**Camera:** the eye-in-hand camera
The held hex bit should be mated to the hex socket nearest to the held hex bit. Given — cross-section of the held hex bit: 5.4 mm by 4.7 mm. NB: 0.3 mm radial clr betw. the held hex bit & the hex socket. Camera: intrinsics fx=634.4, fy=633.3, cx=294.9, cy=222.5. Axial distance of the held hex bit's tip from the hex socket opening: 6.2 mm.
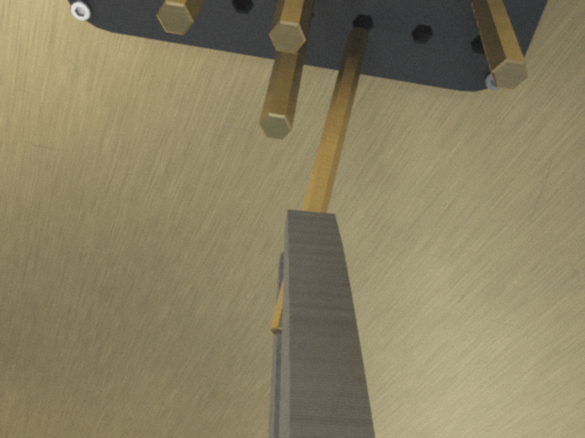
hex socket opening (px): (362, 24)
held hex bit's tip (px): (359, 34)
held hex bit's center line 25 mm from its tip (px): (341, 105)
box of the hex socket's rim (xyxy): [352, 14, 373, 34]
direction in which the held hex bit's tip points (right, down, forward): [0.22, -0.83, 0.51]
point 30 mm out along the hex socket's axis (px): (361, 79)
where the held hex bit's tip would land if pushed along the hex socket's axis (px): (359, 23)
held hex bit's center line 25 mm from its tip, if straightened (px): (357, 81)
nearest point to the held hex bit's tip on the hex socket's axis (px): (362, 34)
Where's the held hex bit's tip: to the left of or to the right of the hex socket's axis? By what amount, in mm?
0.8 mm left
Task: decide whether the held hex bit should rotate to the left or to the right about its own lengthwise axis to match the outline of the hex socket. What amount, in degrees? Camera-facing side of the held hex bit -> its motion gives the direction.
0°
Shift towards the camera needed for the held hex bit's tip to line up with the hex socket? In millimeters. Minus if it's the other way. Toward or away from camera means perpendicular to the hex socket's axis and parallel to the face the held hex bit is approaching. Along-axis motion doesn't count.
-0.1
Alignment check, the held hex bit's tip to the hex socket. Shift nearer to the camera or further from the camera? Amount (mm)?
0.1 mm further
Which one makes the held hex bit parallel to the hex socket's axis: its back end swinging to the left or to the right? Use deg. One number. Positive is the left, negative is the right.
-8
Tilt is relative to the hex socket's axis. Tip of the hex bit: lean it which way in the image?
Left
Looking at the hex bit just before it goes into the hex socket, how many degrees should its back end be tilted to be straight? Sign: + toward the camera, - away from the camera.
+16°
